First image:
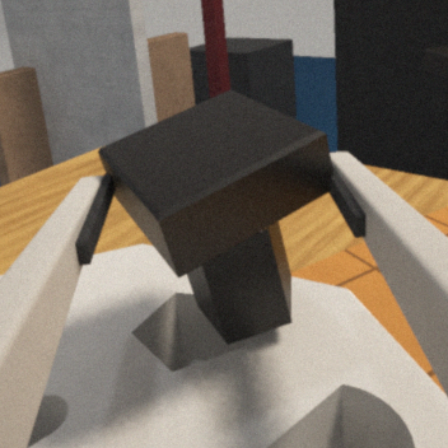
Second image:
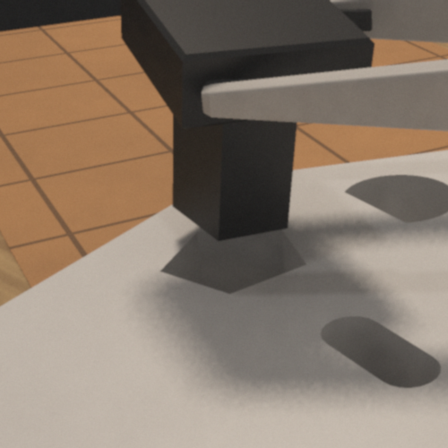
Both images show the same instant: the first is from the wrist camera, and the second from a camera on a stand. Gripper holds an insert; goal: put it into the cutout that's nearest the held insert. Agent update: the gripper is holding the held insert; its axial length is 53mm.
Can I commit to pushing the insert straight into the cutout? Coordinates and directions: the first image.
Not yet. Tilt the insert's top 9° to the right and 8° away from the viewer, pivoting on its bottom. Twist it 11° anticlockwise, as seen from its top. Move the insert 16.1 mm to the left. Then guide it straight in.
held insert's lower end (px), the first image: (248, 301)
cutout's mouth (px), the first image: (193, 325)
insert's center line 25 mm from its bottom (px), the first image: (228, 231)
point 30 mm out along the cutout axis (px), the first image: (181, 230)
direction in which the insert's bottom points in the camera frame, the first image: [0.24, 0.88, 0.41]
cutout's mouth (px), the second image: (235, 256)
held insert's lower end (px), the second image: (235, 207)
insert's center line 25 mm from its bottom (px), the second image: (239, 118)
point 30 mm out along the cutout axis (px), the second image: (223, 136)
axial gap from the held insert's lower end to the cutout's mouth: 5.4 mm
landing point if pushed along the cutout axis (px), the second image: (237, 227)
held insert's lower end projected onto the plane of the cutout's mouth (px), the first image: (250, 318)
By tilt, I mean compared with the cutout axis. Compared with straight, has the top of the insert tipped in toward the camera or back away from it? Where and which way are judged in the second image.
It has tipped 10 degrees in toward the camera.
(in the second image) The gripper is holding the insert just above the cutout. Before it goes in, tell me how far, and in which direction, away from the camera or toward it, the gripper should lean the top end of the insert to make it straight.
10 degrees, away from the camera
